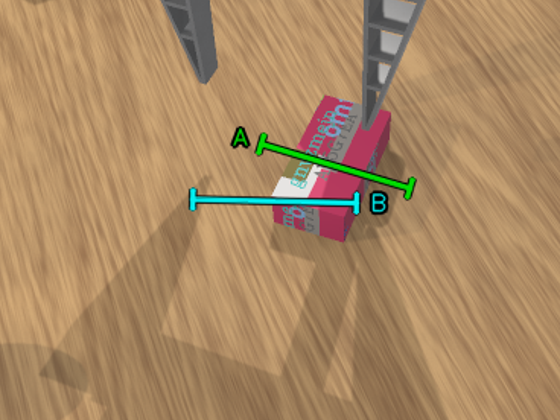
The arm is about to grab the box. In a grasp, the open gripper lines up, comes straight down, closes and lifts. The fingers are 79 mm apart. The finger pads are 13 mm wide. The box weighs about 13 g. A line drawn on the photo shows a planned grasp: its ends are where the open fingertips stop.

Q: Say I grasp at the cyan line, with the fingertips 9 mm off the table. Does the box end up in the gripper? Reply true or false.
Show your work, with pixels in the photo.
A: Open fingertips: (192, 199) and (356, 203)
Way in: a finger hits the box at (361, 178).
Answer: false
